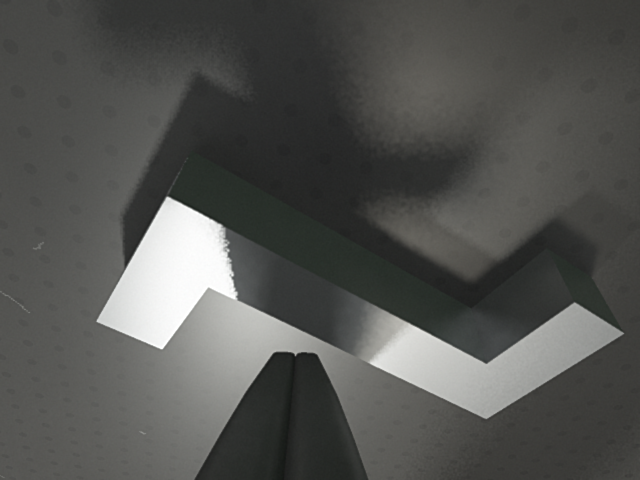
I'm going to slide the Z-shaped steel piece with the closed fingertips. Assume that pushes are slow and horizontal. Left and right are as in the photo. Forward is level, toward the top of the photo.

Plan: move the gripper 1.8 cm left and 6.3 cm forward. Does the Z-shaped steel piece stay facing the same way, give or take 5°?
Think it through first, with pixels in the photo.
The push goes from [296, 366] to [187, 147].
In the photo, it goes mostly up.
The center of mass is at [354, 298]. Projected to the push's height, it's at [354, 308].
The push's line passes left of the center of mass.
Pushing up, left of the center of mass, turns it clockwise.
Answer: No

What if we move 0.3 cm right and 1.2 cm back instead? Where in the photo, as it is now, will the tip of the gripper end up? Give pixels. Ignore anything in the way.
[309, 396]

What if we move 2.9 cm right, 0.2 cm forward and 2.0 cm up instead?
[416, 440]
